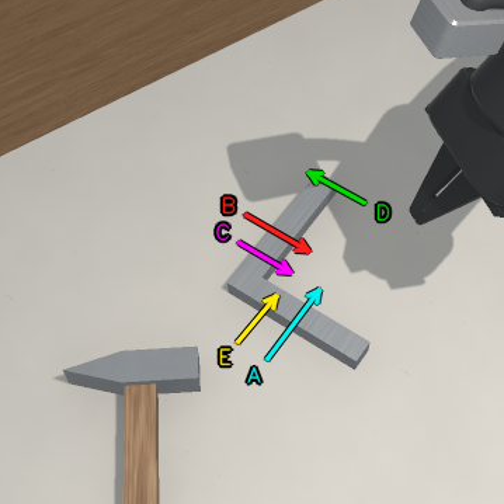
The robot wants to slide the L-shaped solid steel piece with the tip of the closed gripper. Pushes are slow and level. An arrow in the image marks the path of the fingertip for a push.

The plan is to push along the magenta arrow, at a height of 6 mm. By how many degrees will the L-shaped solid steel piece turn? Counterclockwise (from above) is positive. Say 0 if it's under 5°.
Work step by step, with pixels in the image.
The push goes from (239, 242) to (290, 272).
In the image, it goes mostly right.
The center of mass is at (293, 272).
The push's line passes through the center of mass.
Pushing right, through the center of mass, slides it with almost no turn.
Answer: 0
